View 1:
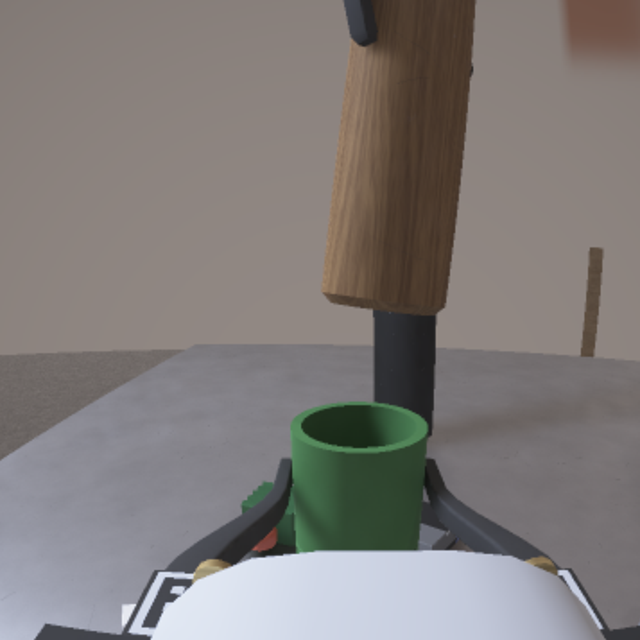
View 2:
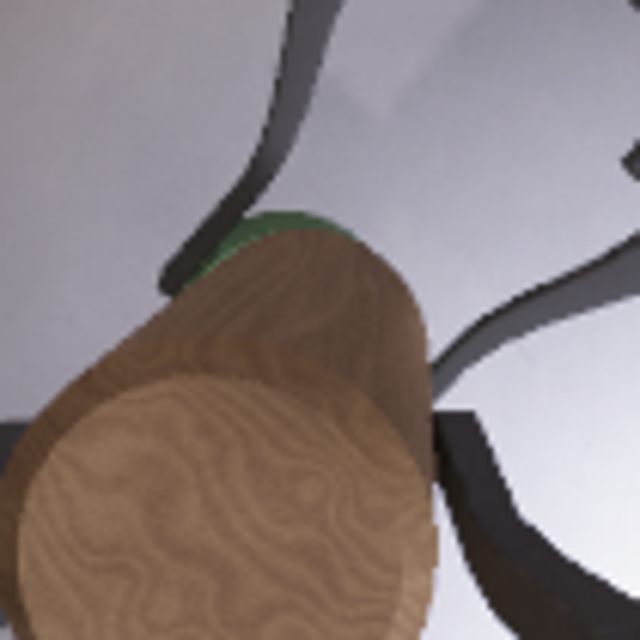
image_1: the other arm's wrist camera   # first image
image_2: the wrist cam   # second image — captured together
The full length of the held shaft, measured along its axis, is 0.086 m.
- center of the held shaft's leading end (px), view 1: (382, 307)
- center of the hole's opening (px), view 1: (359, 424)
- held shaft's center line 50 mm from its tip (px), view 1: (408, 81)
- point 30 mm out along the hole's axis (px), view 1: (360, 292)
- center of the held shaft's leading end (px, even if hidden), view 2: (306, 349)
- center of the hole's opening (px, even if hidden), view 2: (300, 357)
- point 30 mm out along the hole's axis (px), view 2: (321, 402)
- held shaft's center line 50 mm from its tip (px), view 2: (264, 441)
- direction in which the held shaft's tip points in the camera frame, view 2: [0.14, -0.13, 0.98]
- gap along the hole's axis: 27 mm
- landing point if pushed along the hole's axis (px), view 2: (289, 315)
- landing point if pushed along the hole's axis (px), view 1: (379, 429)

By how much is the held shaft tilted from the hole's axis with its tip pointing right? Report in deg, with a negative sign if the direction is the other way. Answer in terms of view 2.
+7.9

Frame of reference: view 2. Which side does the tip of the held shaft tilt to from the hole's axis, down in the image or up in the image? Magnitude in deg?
down, 0.4°

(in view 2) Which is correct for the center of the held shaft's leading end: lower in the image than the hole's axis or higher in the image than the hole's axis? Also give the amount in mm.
higher, 5 mm

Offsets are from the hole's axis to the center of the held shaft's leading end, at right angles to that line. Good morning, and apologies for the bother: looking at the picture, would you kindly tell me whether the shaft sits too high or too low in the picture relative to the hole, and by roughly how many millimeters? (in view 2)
Too high, by 5 mm

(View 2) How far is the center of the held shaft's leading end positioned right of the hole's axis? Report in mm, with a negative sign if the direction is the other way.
-1

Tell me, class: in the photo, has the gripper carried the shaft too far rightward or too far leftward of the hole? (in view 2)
It has carried it too far leftward.
